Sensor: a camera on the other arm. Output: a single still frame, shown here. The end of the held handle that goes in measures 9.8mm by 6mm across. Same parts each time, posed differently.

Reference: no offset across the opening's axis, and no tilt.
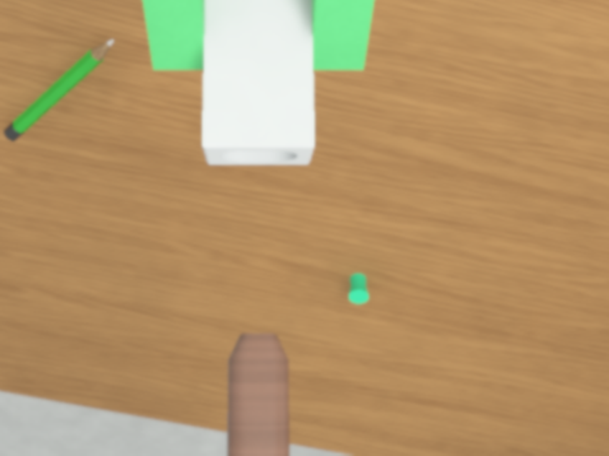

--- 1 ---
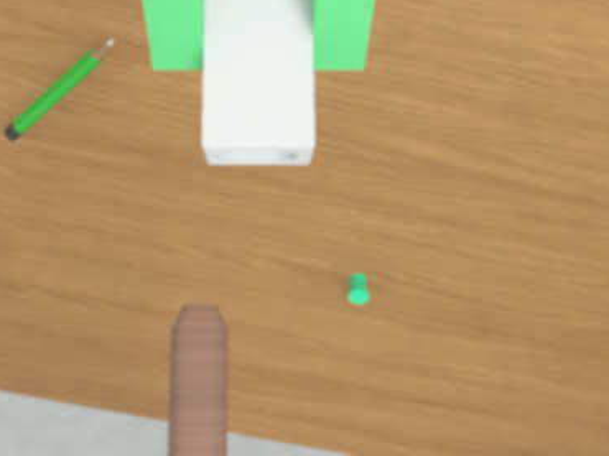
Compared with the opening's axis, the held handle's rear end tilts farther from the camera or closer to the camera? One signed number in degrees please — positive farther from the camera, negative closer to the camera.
-1
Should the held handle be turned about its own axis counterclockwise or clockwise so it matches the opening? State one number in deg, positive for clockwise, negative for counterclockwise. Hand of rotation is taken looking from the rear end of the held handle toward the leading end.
0
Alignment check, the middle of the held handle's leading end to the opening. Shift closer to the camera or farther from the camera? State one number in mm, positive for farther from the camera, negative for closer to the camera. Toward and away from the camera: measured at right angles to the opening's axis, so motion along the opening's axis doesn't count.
-8

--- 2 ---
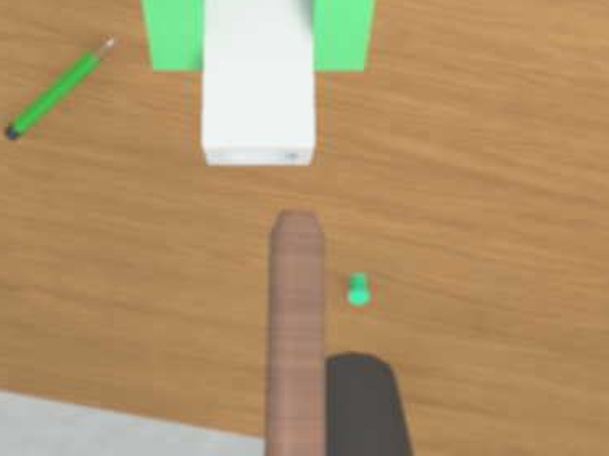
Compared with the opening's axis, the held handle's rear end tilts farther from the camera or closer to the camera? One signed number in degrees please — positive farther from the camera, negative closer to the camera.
-1
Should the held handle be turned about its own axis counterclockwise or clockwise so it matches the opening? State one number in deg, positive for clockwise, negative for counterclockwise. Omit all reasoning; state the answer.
-26
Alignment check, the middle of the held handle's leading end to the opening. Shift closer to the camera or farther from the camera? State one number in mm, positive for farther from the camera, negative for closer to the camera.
3

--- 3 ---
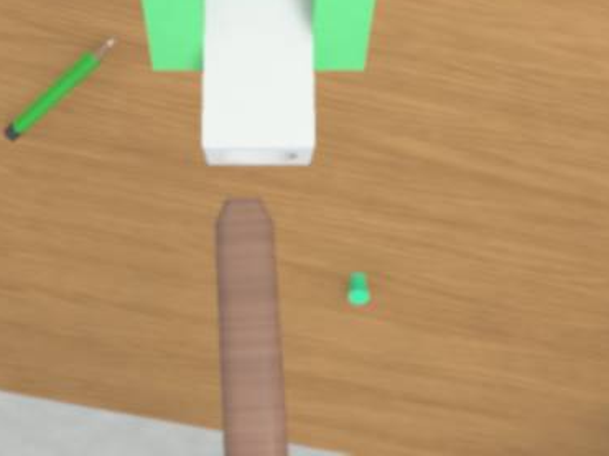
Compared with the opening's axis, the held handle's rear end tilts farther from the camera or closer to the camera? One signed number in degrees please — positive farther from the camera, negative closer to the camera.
0
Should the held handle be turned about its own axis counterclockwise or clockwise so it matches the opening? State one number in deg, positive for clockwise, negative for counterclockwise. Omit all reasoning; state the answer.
7
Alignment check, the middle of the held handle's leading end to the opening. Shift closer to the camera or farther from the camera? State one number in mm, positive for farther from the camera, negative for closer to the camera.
6

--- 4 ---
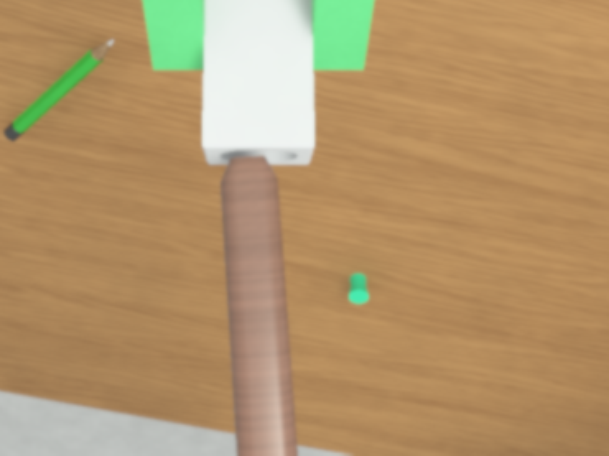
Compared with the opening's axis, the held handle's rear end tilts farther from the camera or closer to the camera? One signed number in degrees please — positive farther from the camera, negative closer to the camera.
9
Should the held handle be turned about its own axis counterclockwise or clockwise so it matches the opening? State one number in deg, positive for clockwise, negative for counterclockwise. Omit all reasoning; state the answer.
0
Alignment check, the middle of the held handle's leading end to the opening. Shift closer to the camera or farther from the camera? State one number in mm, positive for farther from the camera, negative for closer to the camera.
4
